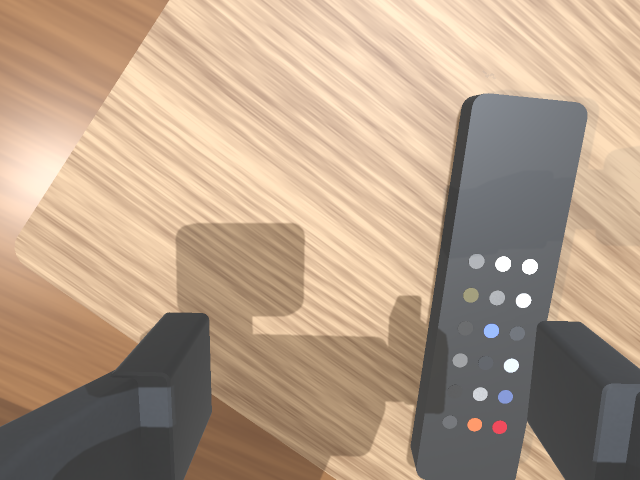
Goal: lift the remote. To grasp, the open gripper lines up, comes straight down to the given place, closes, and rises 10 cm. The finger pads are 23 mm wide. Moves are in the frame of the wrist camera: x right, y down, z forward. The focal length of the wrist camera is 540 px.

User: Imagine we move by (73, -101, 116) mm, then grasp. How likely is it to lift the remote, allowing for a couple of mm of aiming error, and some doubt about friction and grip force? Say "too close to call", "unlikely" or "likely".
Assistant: too close to call
